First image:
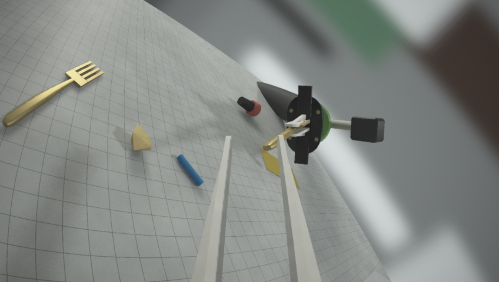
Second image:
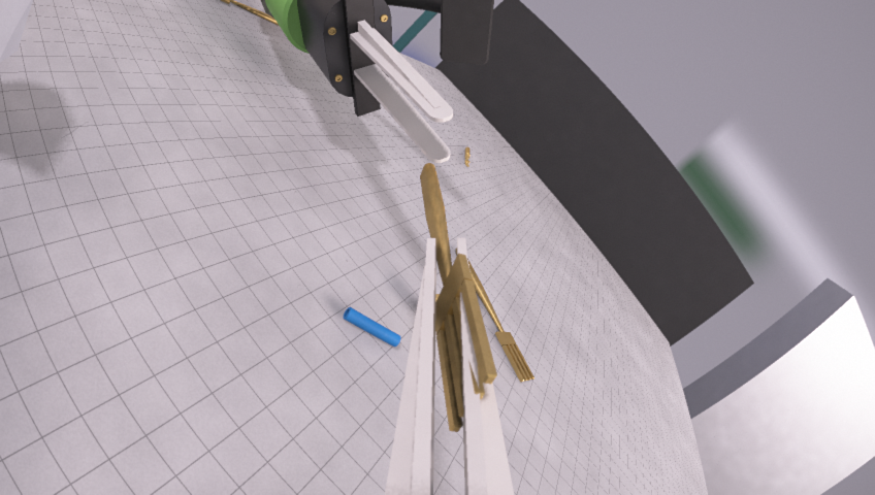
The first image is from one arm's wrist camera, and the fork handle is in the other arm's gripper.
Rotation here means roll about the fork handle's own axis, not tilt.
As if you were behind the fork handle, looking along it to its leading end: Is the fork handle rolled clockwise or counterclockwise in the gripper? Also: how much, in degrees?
21 deg clockwise
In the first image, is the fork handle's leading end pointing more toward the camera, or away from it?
Toward
